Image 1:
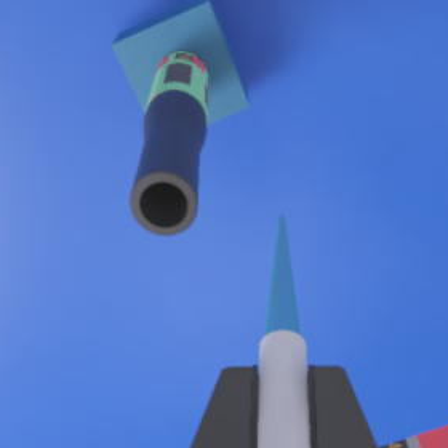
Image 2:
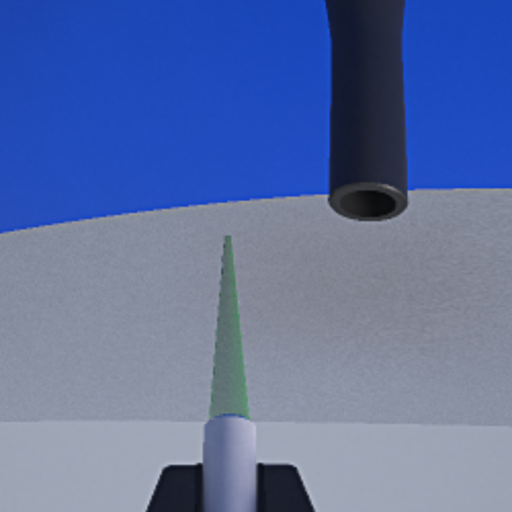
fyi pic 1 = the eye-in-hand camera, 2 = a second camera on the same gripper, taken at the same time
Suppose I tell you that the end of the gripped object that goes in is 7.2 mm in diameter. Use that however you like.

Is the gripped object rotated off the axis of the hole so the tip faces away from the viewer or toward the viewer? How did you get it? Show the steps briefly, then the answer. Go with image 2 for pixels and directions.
If it were straight, the gripped object would be seen about 64° from end-on
It's seen about 51° from end-on
Its back end leans 64 - 51 = 13° toward the viewer, so its tip points away from the viewer
=> away

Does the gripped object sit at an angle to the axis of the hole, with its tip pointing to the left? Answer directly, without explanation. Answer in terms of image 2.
yes

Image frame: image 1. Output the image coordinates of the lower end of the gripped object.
(281, 217)

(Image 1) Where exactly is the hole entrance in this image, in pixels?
(163, 205)

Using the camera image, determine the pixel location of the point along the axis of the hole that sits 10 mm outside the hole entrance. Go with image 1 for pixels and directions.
(161, 221)

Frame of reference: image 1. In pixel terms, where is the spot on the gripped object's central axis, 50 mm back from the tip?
(283, 375)

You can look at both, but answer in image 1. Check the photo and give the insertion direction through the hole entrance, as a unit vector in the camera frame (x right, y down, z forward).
[-0.08, -0.59, 0.80]

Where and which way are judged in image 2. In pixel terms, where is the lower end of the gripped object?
(227, 237)

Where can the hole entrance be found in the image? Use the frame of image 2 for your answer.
(368, 204)

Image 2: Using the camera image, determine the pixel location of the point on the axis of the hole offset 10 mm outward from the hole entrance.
(367, 246)

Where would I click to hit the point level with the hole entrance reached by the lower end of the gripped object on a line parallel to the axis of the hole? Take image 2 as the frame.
(231, 192)

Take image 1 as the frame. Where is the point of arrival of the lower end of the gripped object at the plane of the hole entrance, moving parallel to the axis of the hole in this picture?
(278, 200)
